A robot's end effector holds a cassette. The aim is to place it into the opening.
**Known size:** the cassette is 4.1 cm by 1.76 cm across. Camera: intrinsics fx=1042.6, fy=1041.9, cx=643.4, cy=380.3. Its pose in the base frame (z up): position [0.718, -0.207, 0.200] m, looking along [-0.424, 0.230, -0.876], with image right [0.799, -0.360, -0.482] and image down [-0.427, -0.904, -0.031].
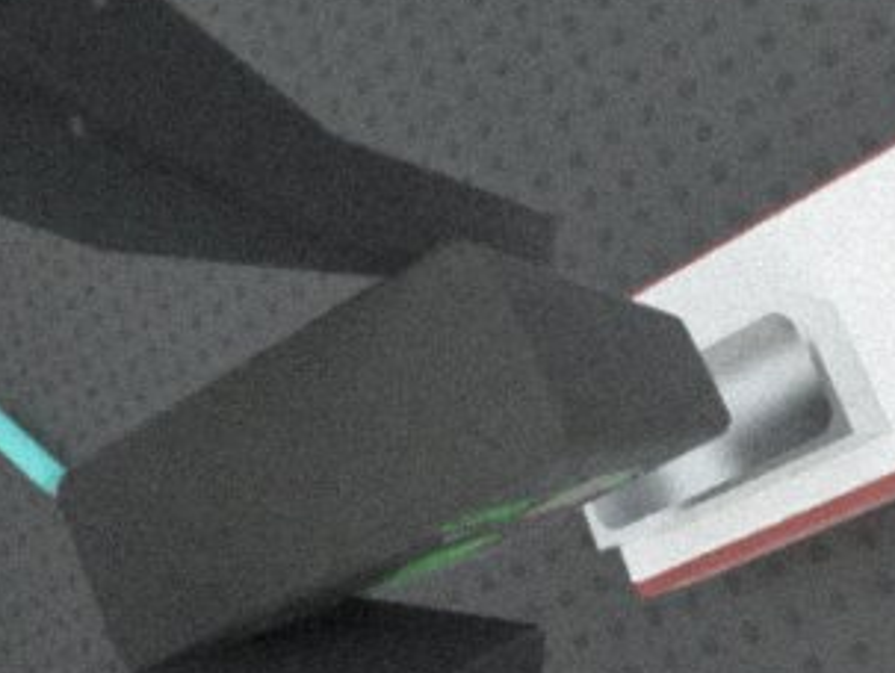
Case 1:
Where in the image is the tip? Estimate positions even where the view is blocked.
(572, 437)
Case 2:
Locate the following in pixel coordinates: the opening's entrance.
(691, 425)
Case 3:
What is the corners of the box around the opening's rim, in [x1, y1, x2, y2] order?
[561, 304, 840, 537]
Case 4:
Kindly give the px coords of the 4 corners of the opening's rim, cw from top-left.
(561, 424), (786, 304), (840, 427), (603, 537)
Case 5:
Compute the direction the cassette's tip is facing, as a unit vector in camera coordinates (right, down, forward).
[0.26, 0.02, 0.97]
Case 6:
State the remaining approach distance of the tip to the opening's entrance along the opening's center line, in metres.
0.0274 m
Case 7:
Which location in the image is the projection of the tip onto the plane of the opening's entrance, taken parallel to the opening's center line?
(667, 434)
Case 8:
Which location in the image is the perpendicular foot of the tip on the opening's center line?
(598, 426)
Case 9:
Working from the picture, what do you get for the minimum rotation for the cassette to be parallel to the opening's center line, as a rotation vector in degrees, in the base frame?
[-6, -12, 0]
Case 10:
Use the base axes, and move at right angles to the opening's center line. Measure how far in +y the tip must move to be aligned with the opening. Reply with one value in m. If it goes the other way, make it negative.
-0.0004
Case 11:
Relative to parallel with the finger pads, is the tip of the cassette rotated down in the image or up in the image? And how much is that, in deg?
3° down
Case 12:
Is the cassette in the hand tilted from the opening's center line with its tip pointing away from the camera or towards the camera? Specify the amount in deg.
14° away
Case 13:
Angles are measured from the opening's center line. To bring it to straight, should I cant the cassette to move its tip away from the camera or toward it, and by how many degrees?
Tip toward the camera, 14°
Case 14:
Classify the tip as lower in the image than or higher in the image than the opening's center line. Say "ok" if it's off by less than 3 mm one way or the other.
ok
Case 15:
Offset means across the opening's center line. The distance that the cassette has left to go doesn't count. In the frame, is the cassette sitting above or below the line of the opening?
Below
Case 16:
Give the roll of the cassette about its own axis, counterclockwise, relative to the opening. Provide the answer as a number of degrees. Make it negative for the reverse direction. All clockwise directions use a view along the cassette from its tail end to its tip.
+2
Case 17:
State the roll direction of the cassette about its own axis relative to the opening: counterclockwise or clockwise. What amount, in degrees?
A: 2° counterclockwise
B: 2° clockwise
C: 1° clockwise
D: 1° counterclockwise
A
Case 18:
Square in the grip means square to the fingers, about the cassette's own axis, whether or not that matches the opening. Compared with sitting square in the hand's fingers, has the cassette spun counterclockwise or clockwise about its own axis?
Counterclockwise
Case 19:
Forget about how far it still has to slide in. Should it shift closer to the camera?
Yes
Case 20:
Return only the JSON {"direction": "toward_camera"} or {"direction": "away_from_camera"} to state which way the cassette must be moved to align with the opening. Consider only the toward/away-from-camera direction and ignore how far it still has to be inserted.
{"direction": "toward_camera"}
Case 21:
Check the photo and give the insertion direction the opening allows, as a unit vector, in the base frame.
[0.00, 0.00, -1.00]
